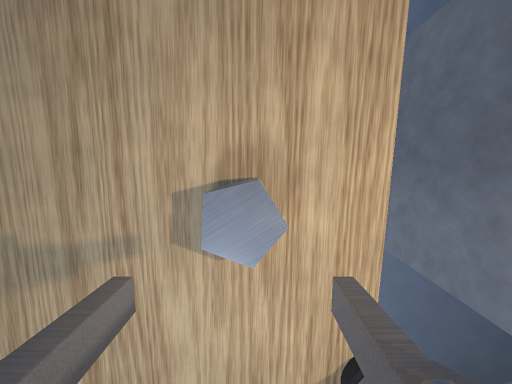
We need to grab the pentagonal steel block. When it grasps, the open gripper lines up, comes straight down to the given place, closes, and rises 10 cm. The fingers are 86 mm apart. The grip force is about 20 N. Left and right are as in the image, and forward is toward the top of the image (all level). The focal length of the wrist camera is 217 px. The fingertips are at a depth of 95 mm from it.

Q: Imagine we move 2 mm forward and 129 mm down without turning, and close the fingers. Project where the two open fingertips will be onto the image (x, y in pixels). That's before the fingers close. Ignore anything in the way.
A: (204, 216) and (288, 216)

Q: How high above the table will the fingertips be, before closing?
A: 10 mm

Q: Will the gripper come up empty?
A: No.
